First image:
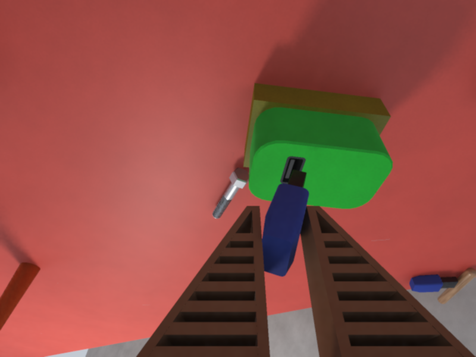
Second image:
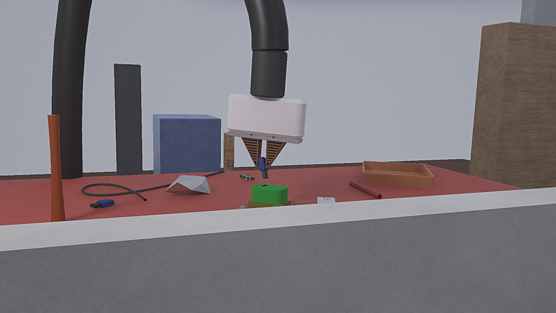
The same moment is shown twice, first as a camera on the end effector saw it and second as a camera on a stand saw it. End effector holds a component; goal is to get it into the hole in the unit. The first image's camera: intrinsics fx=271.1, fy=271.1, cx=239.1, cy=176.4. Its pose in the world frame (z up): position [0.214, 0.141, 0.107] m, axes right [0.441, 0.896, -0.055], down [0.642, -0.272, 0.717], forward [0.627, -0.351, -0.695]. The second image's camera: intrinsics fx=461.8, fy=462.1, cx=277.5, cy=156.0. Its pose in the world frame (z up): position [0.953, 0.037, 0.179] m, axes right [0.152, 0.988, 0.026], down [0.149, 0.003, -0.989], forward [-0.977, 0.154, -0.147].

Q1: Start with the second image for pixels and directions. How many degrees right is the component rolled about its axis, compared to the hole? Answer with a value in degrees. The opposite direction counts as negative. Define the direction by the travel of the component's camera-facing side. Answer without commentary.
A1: 6
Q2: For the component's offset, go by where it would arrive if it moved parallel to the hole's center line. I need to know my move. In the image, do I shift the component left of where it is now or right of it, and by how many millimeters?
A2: Left of it, 1.3 mm
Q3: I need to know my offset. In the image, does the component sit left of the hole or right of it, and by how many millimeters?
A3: Right of it, 1.3 mm
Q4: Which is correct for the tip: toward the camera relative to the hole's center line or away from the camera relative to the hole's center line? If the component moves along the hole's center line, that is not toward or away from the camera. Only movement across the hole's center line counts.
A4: Away
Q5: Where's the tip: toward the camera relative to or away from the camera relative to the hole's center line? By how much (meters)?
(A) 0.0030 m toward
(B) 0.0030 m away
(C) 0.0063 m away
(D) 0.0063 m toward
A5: B
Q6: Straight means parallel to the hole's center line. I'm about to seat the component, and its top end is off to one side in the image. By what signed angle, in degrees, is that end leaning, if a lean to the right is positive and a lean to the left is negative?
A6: -11°
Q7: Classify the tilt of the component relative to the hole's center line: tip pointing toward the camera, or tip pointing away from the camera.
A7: Toward
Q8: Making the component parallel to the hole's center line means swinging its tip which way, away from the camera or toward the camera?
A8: Away
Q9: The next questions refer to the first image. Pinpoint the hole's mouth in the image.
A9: [292, 171]
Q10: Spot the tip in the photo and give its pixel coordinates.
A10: [296, 185]
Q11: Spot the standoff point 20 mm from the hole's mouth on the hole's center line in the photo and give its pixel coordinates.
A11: [297, 215]
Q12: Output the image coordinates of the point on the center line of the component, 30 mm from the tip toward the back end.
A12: [276, 250]
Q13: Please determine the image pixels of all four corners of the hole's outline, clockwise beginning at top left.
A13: [289, 157], [303, 159], [294, 183], [282, 181]
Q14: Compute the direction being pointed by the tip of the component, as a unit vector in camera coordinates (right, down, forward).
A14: [0.34, -0.50, 0.80]
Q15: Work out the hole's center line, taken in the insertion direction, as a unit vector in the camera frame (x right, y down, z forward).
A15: [0.05, -0.72, 0.70]
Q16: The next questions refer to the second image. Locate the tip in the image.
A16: [265, 178]
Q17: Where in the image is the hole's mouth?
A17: [264, 185]
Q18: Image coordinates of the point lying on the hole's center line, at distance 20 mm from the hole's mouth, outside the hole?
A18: [264, 172]
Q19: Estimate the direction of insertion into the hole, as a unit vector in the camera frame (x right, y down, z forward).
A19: [-0.03, 0.99, 0.15]
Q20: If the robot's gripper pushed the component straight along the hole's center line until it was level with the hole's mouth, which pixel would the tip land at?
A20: [265, 185]
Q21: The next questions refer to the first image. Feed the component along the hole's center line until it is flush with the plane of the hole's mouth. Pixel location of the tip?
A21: [294, 164]
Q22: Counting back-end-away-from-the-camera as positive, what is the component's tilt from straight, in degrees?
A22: -17 degrees
